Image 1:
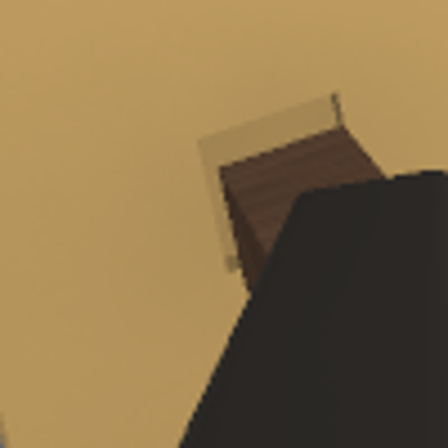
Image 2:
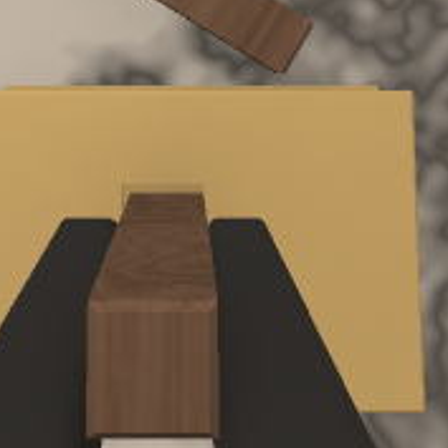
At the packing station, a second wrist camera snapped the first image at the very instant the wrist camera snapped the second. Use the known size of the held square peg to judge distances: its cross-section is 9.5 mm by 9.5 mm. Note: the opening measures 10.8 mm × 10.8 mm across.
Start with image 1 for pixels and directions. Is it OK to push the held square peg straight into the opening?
Yes. It's lined up and straight, so slide it straight in.
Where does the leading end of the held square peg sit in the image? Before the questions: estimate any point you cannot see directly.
(292, 202)
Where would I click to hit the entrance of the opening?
(282, 182)
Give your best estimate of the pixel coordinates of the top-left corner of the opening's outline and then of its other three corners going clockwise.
(196, 139), (337, 91), (365, 222), (227, 273)
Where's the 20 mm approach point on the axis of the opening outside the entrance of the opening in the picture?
(367, 308)
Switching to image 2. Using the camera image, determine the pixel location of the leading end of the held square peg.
(166, 229)
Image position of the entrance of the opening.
(163, 225)
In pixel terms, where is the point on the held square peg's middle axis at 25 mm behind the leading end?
(162, 275)
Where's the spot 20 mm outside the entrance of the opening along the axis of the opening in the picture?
(159, 258)
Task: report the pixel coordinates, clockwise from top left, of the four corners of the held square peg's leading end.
(135, 196), (198, 196), (198, 262), (135, 262)
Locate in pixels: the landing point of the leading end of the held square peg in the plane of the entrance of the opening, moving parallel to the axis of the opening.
(167, 225)
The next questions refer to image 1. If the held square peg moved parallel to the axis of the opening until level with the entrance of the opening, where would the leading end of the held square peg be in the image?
(282, 188)
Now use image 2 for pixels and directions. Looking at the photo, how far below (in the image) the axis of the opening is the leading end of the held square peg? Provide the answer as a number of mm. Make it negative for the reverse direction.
0.1
